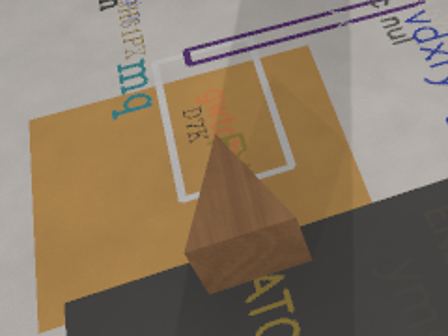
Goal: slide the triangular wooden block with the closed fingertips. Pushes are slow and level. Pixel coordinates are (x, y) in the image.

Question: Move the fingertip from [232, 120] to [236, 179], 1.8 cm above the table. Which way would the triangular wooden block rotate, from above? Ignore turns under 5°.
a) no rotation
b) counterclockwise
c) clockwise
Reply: b
